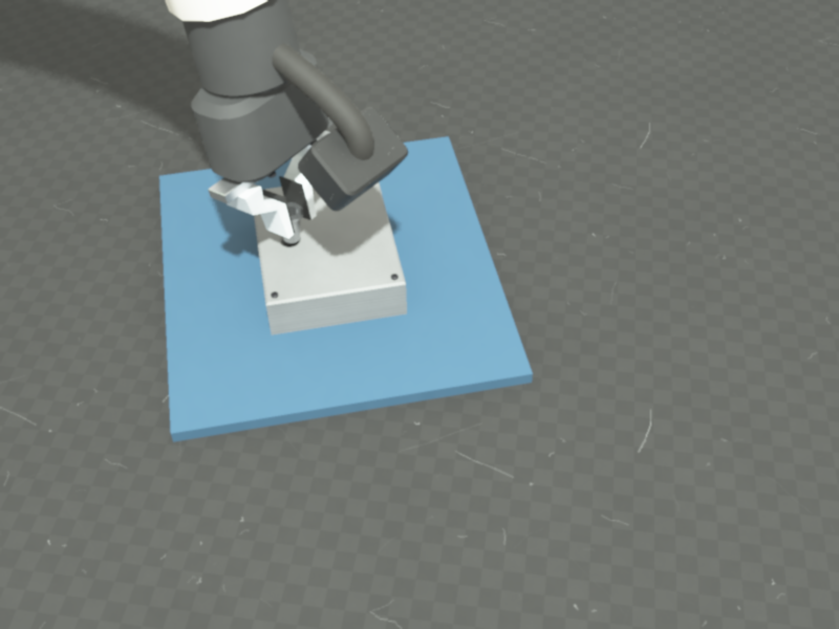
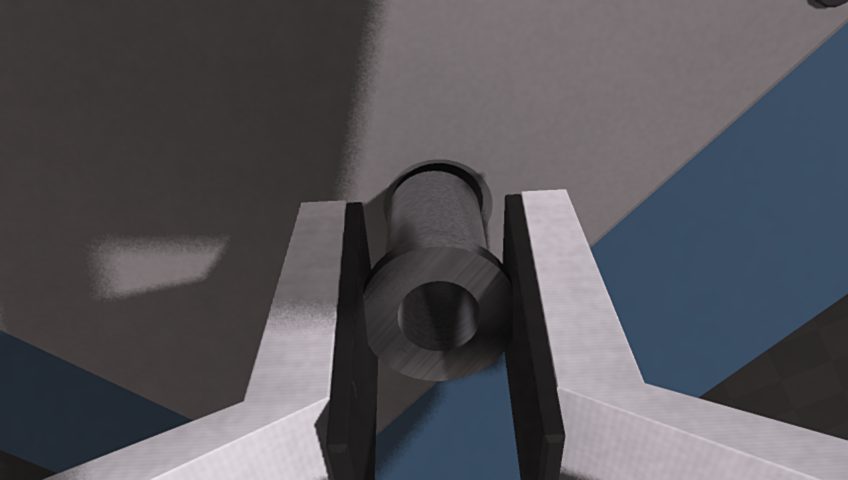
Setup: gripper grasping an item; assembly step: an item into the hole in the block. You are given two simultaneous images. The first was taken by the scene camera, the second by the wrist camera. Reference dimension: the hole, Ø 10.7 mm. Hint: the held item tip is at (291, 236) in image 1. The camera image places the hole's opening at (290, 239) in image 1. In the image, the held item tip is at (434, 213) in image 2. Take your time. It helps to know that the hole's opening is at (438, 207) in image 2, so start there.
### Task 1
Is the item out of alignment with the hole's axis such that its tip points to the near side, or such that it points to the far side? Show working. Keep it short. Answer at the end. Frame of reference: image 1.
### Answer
If it were straight, the item would be seen about 48° from end-on
It's seen about 43° from end-on
Its back end leans 48 - 43 = 5° to the near side, so its tip points to the far side
Answer: far side
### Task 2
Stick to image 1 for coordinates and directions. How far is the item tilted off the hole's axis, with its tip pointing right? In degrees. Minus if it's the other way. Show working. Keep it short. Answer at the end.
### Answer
Tip at (291, 236)
20 mm back along its center line: (291, 213)
If it were straight, that would be at (287, 210)
The difference has a component of 3.5 px right
At about 1.75 px/mm, that's 3.5 / 1.75 = 2.0 mm
Its back end leans asin(2.0 / 20) = 6° that way, so its tip points left
Answer: -6
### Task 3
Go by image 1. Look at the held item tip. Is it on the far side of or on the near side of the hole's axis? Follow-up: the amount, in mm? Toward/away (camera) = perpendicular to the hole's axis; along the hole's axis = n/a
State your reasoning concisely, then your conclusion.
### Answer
Image 1: tip at (291, 236), hole at (290, 239)
Image 2: tip at (434, 213), hole at (438, 207)
Let g be the gap along the axis, d the offset away from image 1's camera, and s the offset to the right in image 1
s ≈ 1.0 mm
In image 1 it looks 1.8 mm out along the axis: 0.74 g + 0.67 d = 1.8
In image 2 it looks -0.5 mm across the axis (right is positive): -0.69 d - 0.72 s = -0.5
Solving: g = 2.7 mm, d = -0.3 mm
Answer: 0.3 mm to the near side
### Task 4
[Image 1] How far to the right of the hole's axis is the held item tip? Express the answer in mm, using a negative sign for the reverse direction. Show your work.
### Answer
Tip at (291, 236), hole at (290, 239)
Gap along the axis ≈ 2.7 mm
Pushed straight in, it lands at (291, 240)
Its miss has a component of 1.7 px right
Scale that way ≈ 1.7 px/mm
Offset = 1.7 / 1.7 = 1.0 mm
Answer: 1.0
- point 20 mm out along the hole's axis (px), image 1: (286, 214)
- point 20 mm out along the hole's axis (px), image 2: (445, 320)
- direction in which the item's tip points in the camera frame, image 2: [-0.01, -0.45, 0.89]
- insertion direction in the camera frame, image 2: [-0.02, -0.57, 0.82]
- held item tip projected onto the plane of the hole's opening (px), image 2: (433, 200)
